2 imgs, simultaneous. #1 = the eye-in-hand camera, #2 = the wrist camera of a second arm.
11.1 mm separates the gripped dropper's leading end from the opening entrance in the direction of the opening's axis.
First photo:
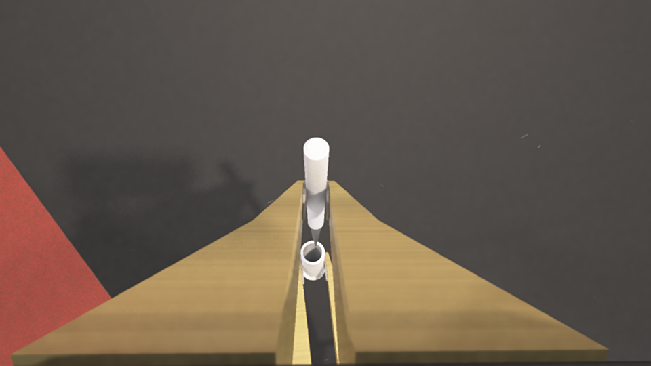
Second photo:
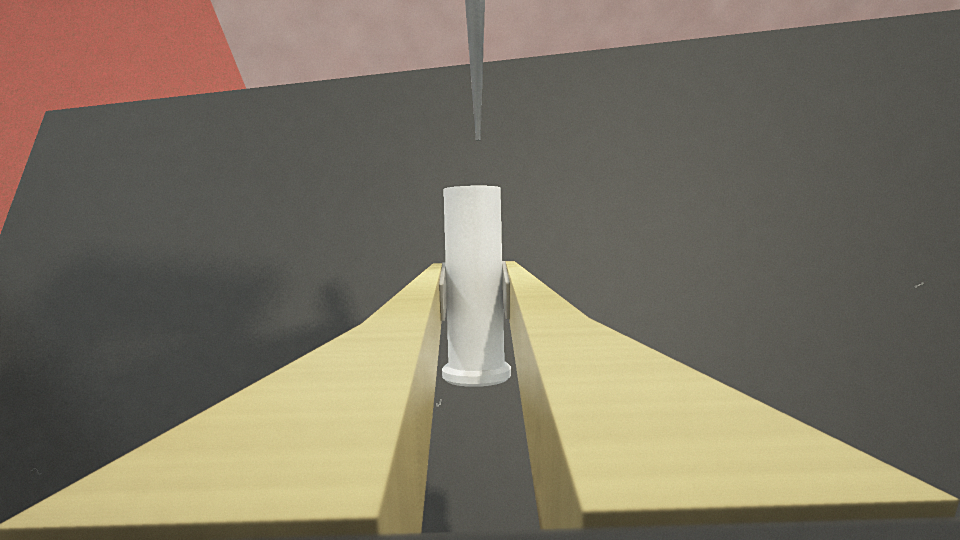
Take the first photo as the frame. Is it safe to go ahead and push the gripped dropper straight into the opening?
Yes. It's lined up and straight, so guide it straight in.
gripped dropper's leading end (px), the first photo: (315, 245)
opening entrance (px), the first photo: (312, 252)
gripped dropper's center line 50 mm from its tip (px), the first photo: (315, 214)
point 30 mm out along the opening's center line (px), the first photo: (312, 238)
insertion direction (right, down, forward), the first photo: [-0.02, 0.39, 0.92]
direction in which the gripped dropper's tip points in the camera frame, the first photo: [-0.03, 0.39, 0.92]
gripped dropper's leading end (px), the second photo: (478, 140)
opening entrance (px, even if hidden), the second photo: (472, 188)
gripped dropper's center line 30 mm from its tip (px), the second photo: (475, 5)
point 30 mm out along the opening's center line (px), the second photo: (468, 54)
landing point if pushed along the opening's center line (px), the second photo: (479, 188)
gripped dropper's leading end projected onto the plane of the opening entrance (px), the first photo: (315, 250)

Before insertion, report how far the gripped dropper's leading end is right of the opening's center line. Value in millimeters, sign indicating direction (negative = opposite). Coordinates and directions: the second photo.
1.7
